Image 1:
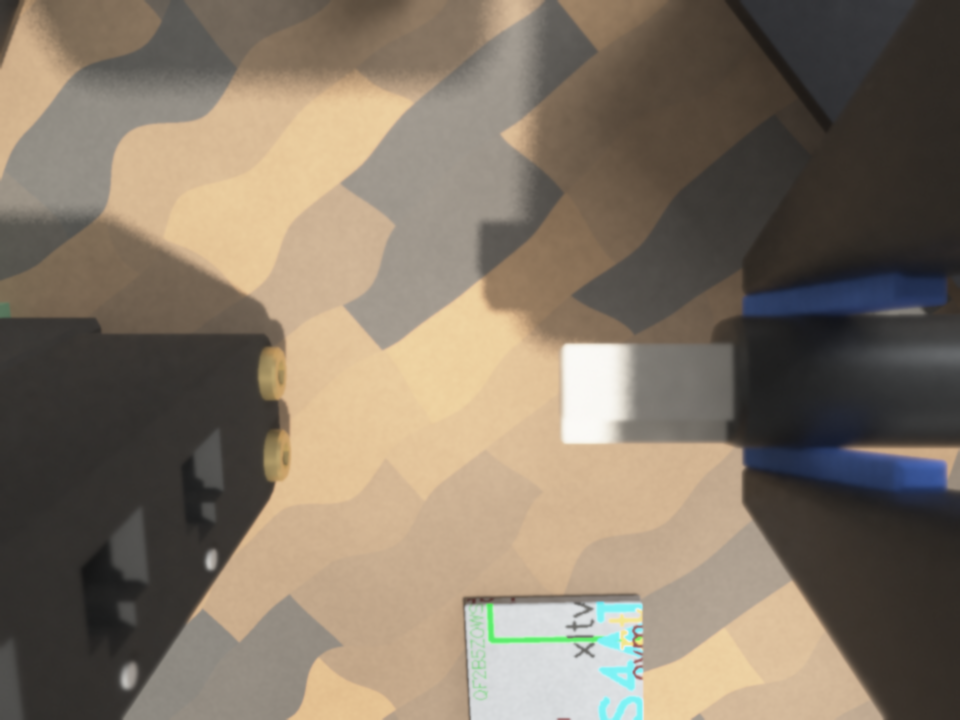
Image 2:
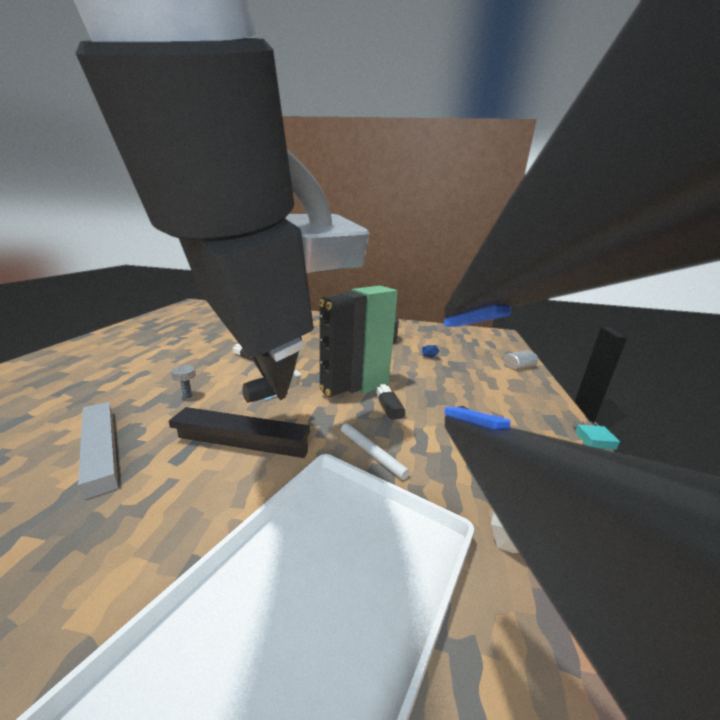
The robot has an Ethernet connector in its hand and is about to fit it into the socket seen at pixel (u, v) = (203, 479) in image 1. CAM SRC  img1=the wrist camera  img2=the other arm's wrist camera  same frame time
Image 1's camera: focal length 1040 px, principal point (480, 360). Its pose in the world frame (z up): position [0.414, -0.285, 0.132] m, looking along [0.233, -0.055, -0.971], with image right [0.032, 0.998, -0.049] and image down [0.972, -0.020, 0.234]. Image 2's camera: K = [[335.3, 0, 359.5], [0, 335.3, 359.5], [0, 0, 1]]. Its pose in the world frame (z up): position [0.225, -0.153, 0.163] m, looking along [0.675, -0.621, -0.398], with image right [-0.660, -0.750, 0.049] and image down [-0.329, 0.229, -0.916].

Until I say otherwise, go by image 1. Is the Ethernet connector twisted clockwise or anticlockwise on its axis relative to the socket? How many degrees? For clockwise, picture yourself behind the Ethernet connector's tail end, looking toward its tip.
15° clockwise
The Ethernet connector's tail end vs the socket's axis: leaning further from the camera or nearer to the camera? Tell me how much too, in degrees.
0°
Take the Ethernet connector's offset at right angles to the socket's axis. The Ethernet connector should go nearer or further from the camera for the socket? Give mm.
Further, 5.3 mm.
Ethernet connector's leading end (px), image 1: (560, 382)
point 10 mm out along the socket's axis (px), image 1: (303, 480)
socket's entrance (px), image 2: (326, 365)
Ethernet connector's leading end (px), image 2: (298, 377)
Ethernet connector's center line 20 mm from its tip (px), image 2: (276, 384)
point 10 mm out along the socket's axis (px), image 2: (317, 368)
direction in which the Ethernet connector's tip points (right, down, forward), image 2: [0.76, -0.23, 0.61]
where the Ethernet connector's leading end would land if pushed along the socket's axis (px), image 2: (333, 367)
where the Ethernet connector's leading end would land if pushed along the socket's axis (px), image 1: (188, 380)
